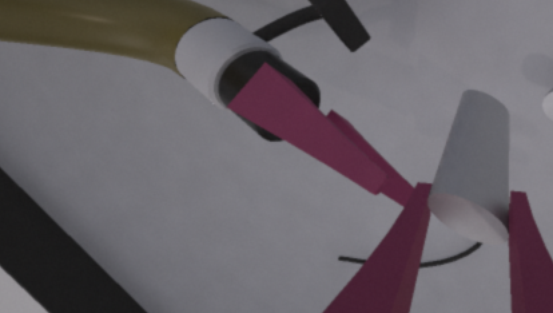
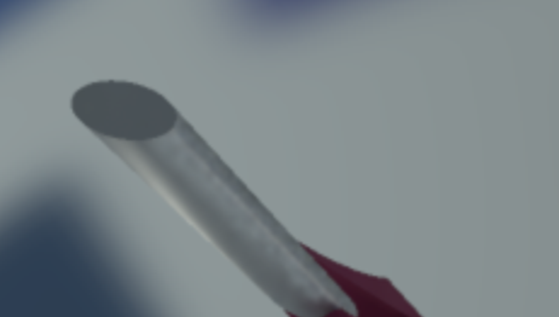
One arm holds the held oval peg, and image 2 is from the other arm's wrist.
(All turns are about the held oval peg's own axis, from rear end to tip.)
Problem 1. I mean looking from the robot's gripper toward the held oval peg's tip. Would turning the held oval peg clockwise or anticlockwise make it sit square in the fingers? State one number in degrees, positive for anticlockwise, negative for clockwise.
25
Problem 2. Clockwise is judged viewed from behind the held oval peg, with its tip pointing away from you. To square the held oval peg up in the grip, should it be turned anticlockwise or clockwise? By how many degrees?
Anticlockwise, 25°
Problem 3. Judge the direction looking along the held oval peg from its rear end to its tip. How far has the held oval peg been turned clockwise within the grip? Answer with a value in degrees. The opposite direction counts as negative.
25
